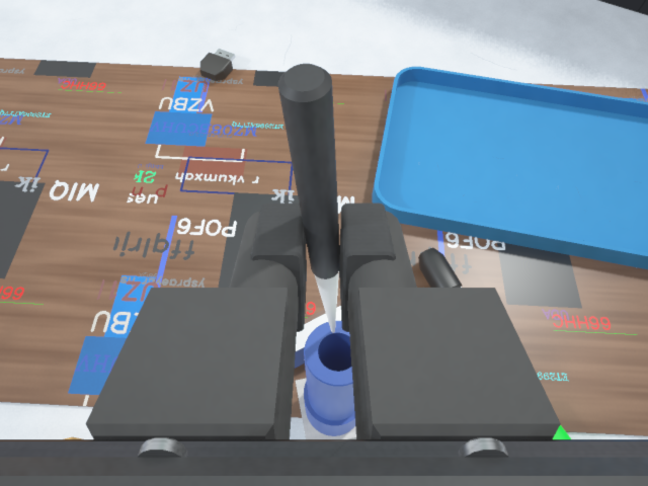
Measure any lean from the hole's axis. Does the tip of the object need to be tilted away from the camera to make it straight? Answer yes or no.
no
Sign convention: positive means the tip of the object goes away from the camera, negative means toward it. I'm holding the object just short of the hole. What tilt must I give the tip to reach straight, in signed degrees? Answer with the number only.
-4.5
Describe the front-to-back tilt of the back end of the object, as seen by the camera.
Leaning toward the camera
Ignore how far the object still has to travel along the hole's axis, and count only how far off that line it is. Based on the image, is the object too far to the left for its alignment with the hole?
Yes
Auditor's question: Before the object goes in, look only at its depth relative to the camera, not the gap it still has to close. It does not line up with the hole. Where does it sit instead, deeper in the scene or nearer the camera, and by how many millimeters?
Deeper in the scene, 7.4 mm
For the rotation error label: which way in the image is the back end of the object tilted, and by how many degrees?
Left, 2.9°
